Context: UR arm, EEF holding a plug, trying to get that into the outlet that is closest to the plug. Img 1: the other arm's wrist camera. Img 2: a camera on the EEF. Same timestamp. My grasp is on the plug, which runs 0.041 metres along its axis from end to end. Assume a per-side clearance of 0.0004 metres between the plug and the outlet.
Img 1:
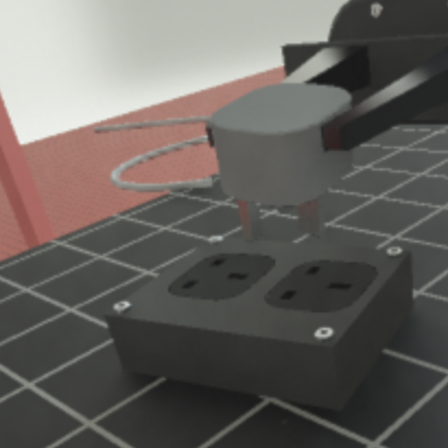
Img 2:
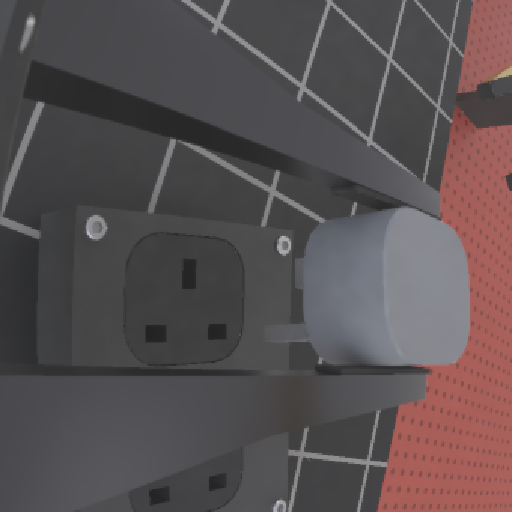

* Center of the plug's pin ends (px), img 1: (293, 229)
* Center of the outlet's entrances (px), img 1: (322, 284)
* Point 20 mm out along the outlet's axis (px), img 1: (315, 235)
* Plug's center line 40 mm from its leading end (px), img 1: (282, 109)
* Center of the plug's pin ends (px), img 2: (298, 301)
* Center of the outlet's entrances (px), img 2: (188, 299)
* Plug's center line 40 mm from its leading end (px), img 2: (429, 289)
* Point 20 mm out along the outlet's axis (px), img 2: (231, 302)
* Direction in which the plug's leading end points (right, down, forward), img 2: [-0.85, 0.05, 0.53]
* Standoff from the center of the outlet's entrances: 29.1 mm
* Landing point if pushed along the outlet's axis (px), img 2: (231, 298)
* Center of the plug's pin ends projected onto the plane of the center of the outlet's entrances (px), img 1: (305, 303)

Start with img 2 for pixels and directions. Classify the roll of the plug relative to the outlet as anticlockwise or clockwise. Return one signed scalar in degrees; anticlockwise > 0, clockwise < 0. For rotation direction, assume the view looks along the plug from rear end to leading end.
-4.5

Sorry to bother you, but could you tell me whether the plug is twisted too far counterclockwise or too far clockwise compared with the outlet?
Clockwise

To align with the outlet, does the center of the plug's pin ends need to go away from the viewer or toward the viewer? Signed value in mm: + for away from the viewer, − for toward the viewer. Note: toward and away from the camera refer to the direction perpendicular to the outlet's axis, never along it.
-16.1

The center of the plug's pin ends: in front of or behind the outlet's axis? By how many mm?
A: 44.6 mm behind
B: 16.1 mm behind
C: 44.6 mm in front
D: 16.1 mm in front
B

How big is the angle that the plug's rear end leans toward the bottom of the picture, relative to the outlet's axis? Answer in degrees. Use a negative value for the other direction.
-6.1

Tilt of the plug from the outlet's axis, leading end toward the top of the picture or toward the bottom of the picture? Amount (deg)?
Down, 6.1°

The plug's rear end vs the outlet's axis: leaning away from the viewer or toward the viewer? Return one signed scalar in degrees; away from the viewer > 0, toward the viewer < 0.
4.5

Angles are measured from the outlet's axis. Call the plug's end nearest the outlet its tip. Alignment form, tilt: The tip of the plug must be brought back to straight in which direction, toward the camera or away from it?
The tip must be brought back 4.5° away from the camera.

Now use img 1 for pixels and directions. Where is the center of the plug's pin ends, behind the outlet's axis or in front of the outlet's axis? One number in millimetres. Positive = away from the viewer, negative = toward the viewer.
-14.3
